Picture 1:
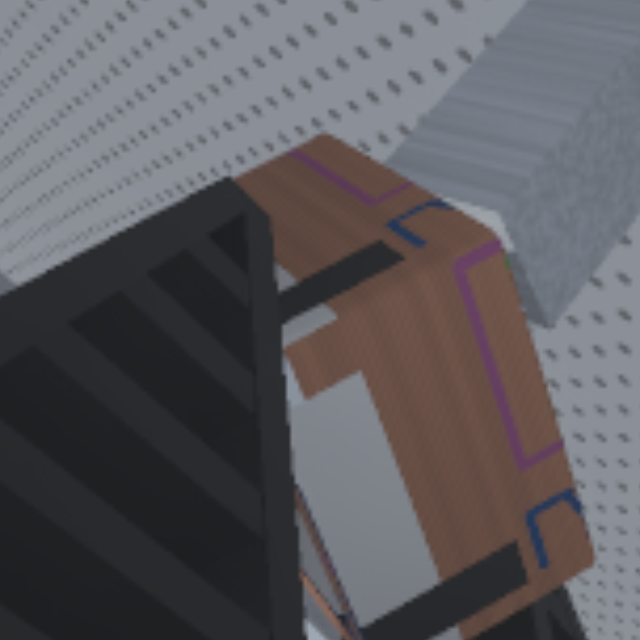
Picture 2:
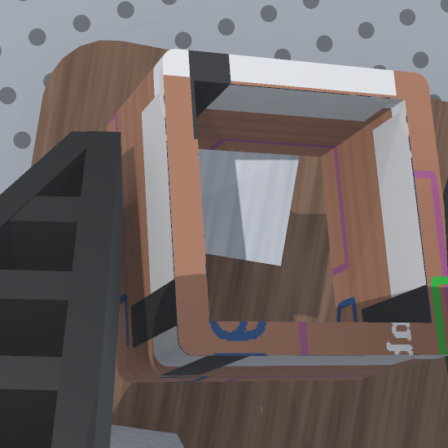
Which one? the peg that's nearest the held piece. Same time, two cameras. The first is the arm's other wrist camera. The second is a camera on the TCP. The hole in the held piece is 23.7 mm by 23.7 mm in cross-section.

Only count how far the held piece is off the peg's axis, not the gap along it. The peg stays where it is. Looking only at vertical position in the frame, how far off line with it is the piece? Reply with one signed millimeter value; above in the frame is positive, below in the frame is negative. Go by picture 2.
-5.5 mm
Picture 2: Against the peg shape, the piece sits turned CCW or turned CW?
CCW
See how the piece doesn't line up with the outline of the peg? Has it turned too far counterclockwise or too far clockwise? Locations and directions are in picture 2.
counterclockwise
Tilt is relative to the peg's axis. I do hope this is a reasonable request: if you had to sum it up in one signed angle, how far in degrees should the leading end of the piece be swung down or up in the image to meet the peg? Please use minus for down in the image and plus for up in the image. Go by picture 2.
+17°
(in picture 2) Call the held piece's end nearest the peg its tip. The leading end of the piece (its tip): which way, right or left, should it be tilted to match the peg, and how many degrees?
Right, 13°
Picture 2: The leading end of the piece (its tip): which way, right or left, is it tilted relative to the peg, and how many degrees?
Left, 13°
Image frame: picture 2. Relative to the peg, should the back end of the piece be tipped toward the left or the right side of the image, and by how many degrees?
Toward the left side, 13 degrees
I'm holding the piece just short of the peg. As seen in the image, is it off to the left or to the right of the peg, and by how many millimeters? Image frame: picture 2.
To the left, 1.1 mm
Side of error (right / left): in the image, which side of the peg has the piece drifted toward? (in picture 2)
Left
